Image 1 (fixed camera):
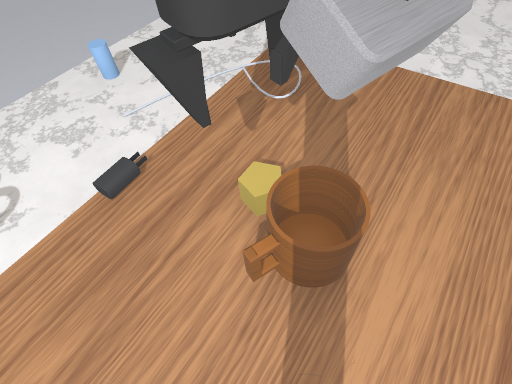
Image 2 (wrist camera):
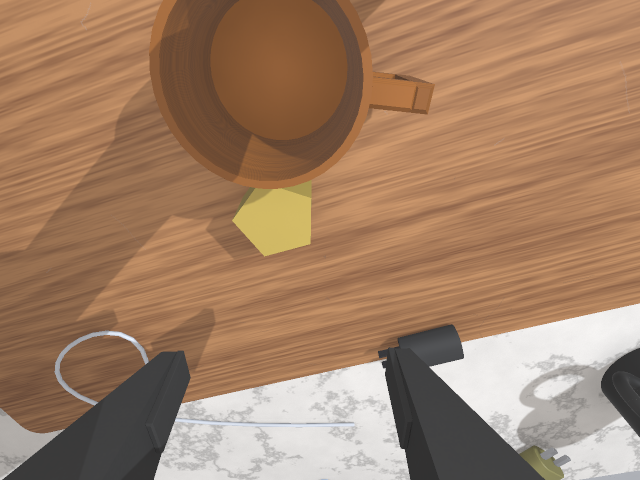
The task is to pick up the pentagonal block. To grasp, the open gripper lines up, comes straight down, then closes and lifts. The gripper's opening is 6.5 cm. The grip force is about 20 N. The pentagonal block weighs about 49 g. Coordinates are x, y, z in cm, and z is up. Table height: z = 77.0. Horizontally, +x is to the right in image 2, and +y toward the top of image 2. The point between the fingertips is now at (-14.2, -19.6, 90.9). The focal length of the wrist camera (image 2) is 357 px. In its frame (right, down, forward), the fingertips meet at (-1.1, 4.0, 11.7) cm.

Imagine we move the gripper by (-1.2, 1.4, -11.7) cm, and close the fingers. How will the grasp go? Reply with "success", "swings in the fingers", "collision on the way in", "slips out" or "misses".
success

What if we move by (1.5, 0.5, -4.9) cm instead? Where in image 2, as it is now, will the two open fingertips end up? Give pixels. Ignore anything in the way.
(254, 267) and (401, 266)

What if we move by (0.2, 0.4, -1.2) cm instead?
(203, 327) and (387, 325)

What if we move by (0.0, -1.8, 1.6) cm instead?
(182, 445) and (389, 442)
